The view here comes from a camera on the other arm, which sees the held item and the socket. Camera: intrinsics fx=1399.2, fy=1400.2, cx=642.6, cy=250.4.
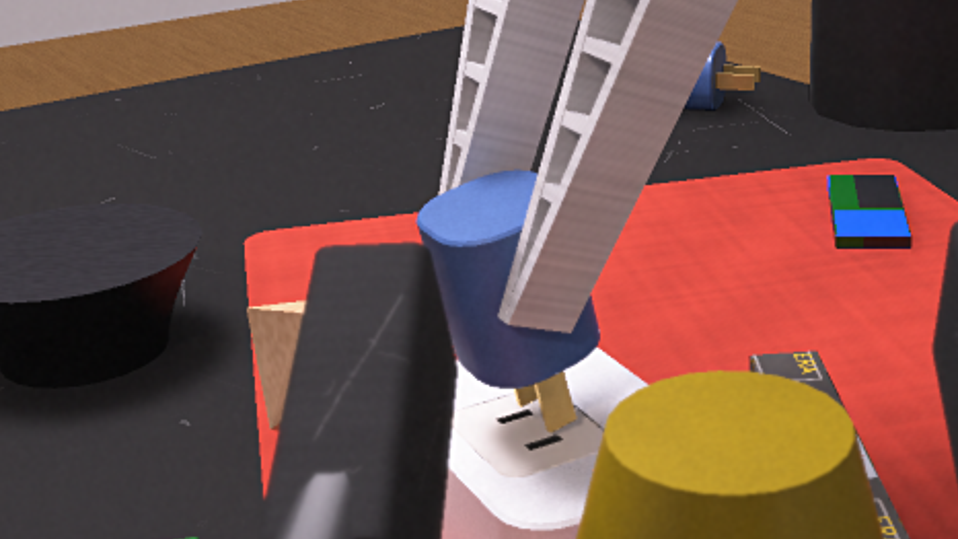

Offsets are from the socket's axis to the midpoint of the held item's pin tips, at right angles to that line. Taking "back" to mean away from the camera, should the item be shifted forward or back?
forward
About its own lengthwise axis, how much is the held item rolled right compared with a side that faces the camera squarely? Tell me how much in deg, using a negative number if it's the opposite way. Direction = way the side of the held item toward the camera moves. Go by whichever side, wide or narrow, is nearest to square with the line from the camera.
20
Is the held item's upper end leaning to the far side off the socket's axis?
No
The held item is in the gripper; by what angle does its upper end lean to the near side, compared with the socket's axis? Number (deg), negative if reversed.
5
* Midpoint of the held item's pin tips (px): (547, 413)
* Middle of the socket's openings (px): (529, 429)
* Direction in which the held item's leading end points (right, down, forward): [0.19, 0.87, 0.46]
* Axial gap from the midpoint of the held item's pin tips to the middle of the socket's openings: 2.0 mm
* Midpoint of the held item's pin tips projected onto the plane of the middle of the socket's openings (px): (547, 421)
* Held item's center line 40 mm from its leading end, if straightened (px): (536, 230)
